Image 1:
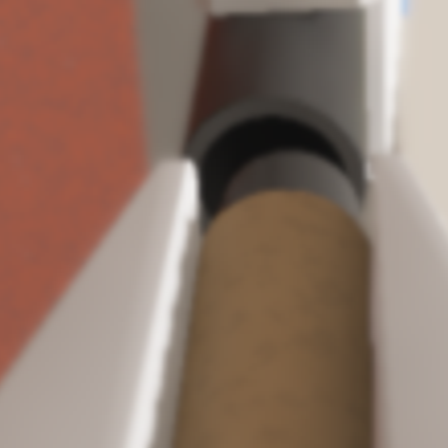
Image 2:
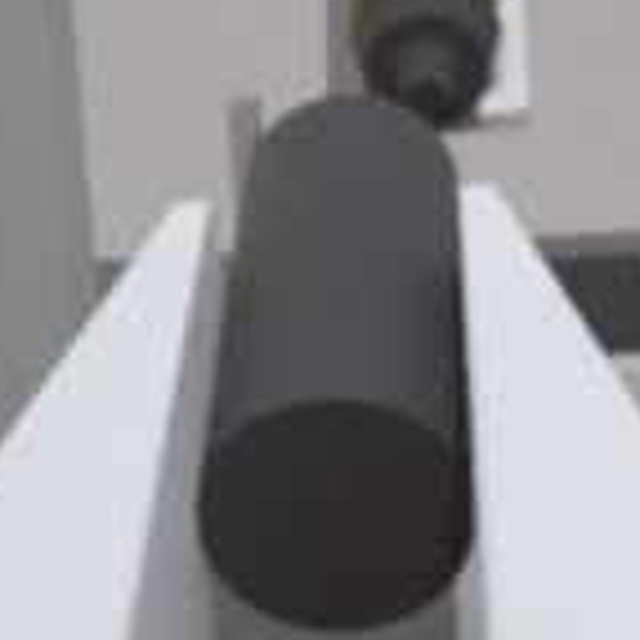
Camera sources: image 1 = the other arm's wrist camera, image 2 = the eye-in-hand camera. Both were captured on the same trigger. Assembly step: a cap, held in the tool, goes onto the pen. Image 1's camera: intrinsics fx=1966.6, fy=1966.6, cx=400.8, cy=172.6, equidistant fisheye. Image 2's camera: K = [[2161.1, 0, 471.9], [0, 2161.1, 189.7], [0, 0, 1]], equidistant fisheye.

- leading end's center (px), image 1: [272, 183]
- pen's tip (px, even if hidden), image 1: [292, 180]
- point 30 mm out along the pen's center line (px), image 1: [302, 36]
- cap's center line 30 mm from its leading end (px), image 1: [284, 47]
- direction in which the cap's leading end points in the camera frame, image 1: [0.02, 0.45, -0.89]
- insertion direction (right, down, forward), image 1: [0.02, 0.45, -0.89]
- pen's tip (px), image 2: [426, 98]
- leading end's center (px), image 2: [351, 191]
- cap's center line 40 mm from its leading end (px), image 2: [338, 475]
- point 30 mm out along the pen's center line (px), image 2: [430, 269]
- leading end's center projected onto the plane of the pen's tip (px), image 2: [354, 130]
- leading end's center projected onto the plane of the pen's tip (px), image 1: [267, 247]
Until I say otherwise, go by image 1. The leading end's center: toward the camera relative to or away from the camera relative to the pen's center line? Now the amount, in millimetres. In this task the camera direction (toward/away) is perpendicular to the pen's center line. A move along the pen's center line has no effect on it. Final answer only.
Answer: away, 6.3 mm
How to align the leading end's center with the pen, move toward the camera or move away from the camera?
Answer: toward
